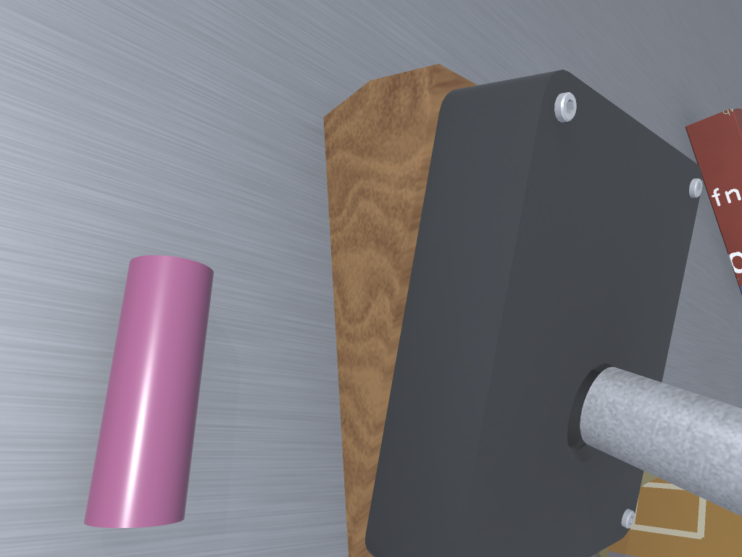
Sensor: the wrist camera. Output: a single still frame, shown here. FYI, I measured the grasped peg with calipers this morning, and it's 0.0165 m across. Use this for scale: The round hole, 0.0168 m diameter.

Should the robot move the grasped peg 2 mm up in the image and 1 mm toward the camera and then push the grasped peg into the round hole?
Not yet. That move goes the wrong way. Swing the grasped peg's back end 2° up in the image, pivoting on its leading end. Move the grasped peg 2 mm down in the image and 1 mm toward the camera. Then guide it straight in.
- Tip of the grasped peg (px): [602, 406]
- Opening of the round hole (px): [594, 412]
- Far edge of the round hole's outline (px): [611, 418]
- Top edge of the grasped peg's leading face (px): [615, 367]
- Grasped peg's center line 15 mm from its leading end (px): [683, 438]
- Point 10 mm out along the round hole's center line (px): [647, 432]
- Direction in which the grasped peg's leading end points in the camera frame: [-0.61, -0.18, 0.77]
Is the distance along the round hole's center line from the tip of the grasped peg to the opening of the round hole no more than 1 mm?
Yes
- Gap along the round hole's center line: 0 mm
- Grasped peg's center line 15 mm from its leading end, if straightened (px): [684, 435]
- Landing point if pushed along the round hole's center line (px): [600, 405]
